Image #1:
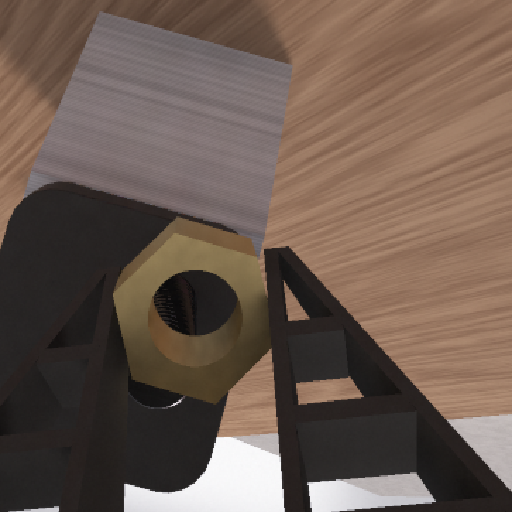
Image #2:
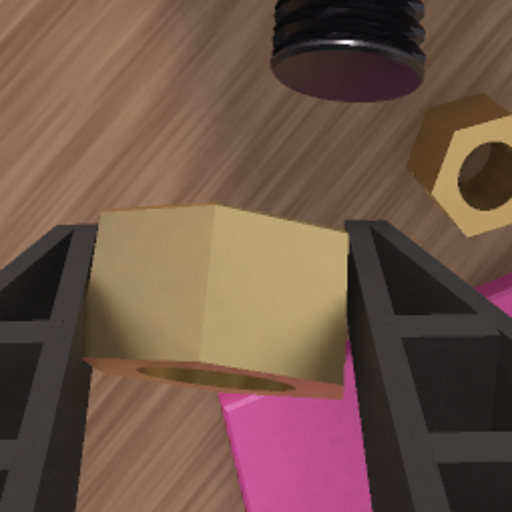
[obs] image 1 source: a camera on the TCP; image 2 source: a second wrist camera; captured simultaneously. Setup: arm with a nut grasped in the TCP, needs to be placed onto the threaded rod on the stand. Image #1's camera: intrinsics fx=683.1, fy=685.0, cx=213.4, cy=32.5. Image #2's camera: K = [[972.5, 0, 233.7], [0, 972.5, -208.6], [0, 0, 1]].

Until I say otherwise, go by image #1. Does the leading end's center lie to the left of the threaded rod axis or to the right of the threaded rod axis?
right

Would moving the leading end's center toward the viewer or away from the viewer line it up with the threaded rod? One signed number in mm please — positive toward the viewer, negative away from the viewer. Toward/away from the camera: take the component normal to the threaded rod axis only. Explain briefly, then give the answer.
Image #1: leading end at (195, 292), threaded rod at (158, 372)
Image #2: leading end at (229, 234), threaded rod at (346, 77)
Let g be the gap along the axis, d the offset away from image #1's camera, and s the offset to the right in image #1
s ≈ 4.5 mm
In image #1 it looks -10.7 mm out along the axis: 0.4 g + 0.92 d - 0.04 s = -10.7
In image #2 it looks 12.9 mm out along the axis: 0.94 g - 0.32 d - 0.11 s = 12.9
Solving: g = 9.0 mm, d = -15.4 mm
So: -15.4
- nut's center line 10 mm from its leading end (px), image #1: (195, 317)
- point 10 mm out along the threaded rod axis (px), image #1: (154, 403)
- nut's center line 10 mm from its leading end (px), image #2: (216, 376)
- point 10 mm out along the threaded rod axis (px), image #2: (342, 219)
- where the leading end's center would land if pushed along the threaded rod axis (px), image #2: (239, 124)
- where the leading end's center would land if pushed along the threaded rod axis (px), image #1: (195, 273)
